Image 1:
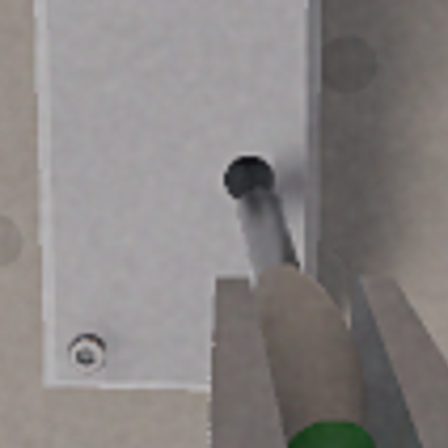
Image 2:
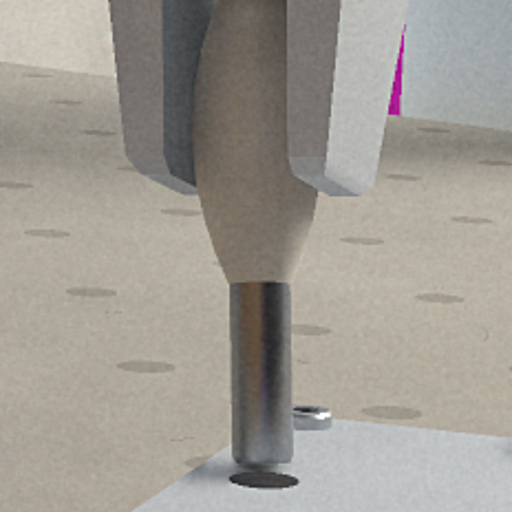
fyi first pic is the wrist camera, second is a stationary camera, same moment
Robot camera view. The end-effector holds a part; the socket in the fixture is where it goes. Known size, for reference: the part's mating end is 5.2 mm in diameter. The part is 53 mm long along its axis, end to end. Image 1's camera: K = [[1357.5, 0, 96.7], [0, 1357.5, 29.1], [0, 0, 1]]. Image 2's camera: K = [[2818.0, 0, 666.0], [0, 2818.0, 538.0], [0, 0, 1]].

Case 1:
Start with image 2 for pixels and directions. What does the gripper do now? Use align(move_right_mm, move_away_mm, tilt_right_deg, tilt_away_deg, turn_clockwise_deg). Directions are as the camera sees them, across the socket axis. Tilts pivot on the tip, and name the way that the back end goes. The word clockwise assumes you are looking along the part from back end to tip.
align(0.1, -3.0, 3, -16, 0)
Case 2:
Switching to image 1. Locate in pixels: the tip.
[257, 205]
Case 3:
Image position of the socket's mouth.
[249, 180]
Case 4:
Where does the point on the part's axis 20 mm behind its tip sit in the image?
[288, 311]
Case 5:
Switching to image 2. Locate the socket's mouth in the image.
[263, 480]
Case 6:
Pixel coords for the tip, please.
[263, 463]
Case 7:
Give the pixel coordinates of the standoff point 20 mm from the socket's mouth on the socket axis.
[273, 244]
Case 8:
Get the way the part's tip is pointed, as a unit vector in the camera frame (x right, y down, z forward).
[0.02, 1.00, -0.01]
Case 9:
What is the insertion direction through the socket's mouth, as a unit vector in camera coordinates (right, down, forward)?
[-0.08, 0.96, 0.25]
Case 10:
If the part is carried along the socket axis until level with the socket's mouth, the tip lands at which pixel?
[262, 471]
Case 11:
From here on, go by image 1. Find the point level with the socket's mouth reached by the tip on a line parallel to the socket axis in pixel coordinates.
[257, 203]
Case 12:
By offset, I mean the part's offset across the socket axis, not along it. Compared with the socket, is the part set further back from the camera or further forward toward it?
Further back
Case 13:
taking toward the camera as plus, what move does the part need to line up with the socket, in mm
+3 mm
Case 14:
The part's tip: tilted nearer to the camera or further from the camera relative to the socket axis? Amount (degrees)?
15 degrees nearer
